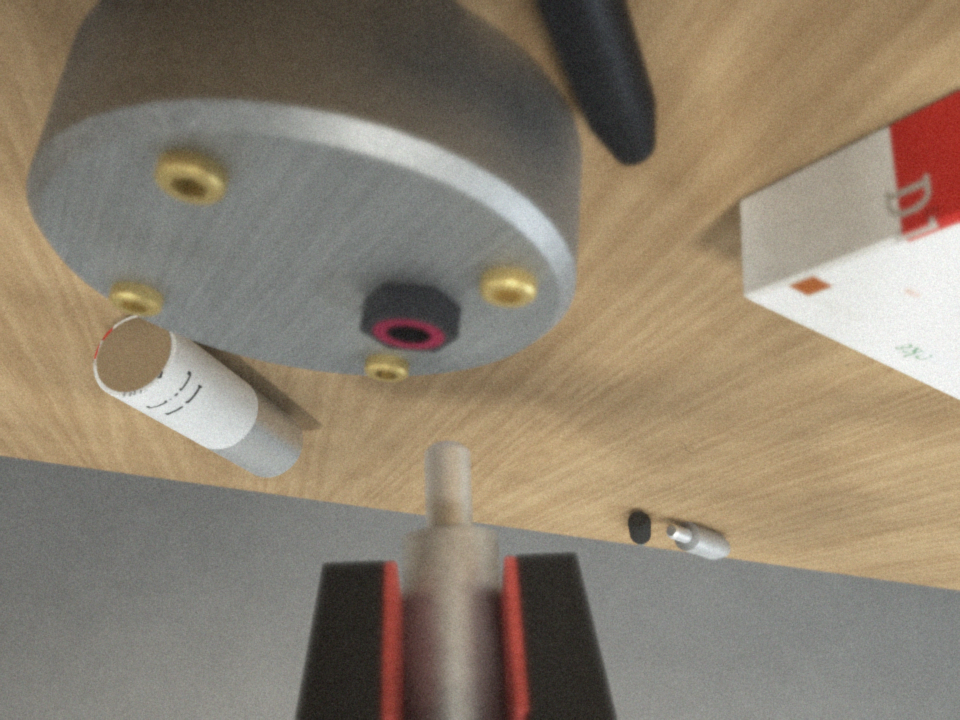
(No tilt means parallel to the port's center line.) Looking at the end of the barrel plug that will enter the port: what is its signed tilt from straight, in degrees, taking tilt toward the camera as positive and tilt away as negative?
-3°

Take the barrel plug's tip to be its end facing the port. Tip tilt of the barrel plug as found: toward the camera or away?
As found, the tip is tilted 3° away from the camera.

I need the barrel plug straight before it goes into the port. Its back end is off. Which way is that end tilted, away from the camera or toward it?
Toward the camera.

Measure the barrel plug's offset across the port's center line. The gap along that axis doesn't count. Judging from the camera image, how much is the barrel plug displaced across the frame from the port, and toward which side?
6 mm toward the right

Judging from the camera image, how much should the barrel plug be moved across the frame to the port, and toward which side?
6 mm toward the left

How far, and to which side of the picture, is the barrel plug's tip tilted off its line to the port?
7° to the left

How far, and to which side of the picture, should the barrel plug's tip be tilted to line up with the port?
7° to the right
